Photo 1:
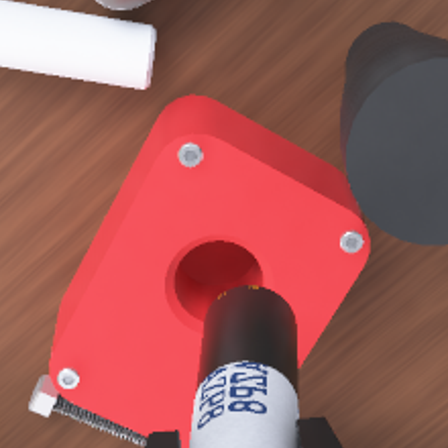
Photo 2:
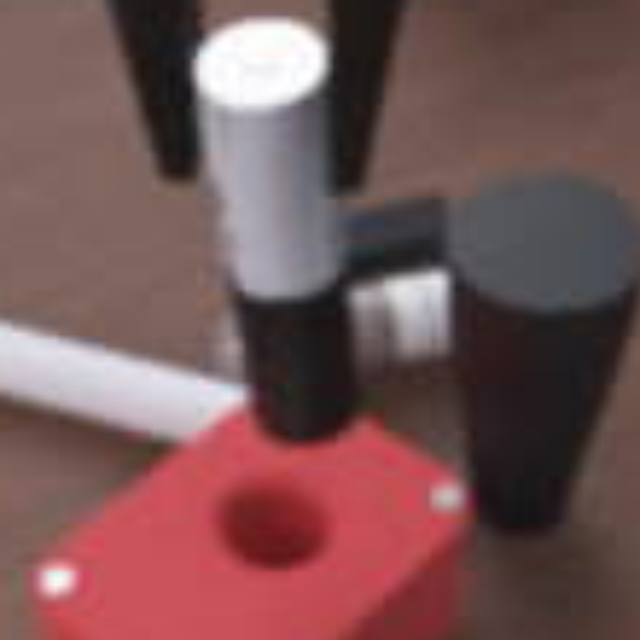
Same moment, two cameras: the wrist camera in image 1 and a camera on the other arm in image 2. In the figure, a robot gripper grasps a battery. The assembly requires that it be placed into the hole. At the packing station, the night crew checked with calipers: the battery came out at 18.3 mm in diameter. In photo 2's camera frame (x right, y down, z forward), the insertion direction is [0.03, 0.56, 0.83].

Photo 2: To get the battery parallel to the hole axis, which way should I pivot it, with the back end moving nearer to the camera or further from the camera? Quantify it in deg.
0 degrees
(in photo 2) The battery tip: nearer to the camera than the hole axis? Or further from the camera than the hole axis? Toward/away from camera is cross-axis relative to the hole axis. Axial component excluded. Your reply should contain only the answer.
further
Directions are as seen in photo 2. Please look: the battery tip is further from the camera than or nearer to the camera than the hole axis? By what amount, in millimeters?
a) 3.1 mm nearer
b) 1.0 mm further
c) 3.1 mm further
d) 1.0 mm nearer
b
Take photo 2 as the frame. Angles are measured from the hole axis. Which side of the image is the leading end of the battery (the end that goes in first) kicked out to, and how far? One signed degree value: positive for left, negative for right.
-5°
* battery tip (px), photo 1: (250, 327)
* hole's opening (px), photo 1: (219, 286)
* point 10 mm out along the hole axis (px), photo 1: (221, 305)
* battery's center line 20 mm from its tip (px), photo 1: (248, 375)
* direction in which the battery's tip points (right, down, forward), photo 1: [-0.02, -0.54, 0.84]
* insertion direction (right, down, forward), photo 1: [-0.09, -0.52, 0.85]
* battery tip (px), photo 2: (307, 408)
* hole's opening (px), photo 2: (277, 521)
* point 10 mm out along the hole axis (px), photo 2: (275, 481)
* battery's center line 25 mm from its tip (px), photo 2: (290, 291)
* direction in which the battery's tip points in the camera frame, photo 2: [0.10, 0.55, 0.83]
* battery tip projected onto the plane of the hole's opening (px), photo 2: (309, 515)
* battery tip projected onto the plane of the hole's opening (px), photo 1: (244, 276)
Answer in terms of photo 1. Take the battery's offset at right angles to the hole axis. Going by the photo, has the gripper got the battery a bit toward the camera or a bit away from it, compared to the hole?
A bit toward the camera, 1.8 mm.
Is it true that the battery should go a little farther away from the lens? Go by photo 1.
Yes
